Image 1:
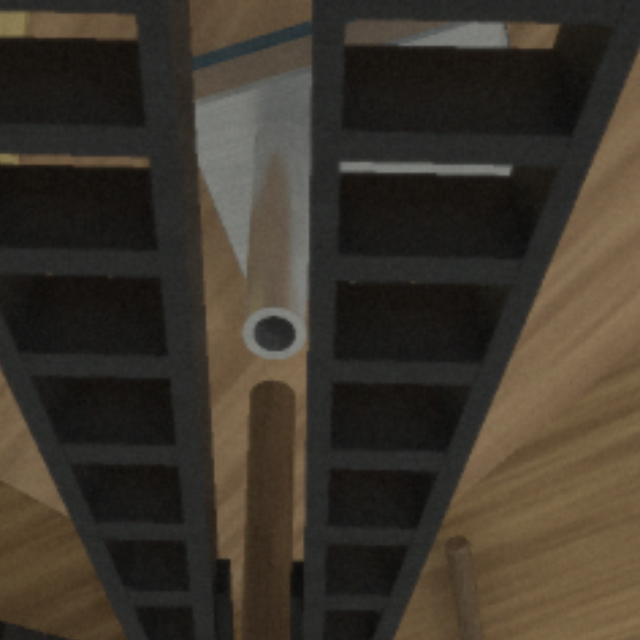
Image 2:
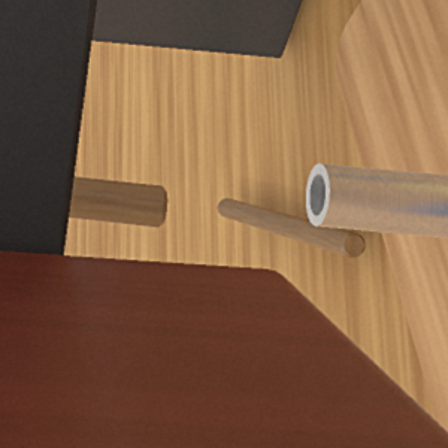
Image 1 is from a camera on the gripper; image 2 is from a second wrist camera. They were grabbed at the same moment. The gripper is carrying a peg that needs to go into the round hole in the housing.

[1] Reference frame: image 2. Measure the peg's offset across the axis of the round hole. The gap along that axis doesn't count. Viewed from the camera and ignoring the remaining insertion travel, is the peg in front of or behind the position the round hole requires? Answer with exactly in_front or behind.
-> in_front
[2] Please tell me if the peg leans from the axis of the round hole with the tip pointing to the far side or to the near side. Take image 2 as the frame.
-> near side
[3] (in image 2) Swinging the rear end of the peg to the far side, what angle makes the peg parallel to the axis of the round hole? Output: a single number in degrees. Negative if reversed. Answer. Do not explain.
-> -4.5
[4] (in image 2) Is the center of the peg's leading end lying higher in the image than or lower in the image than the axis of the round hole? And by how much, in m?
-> 0.003 m lower
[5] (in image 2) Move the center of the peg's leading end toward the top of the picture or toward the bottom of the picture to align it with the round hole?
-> up
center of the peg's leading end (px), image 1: (272, 393)
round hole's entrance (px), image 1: (274, 334)
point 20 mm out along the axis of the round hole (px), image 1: (269, 443)
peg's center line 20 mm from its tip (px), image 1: (268, 532)
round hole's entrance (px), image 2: (317, 194)
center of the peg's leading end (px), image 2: (164, 207)
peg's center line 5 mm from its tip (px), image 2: (124, 202)
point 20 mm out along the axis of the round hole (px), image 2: (165, 180)
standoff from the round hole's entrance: 0.022 m
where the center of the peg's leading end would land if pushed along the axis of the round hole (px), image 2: (344, 223)
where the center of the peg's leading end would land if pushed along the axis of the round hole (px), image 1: (277, 268)
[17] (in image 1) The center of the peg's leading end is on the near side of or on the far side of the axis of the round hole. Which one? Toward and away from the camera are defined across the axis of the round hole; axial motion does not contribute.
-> near side
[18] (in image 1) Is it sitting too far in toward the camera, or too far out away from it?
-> Too far in toward the camera
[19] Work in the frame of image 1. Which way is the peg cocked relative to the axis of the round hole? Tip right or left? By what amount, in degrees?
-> 0.7° left
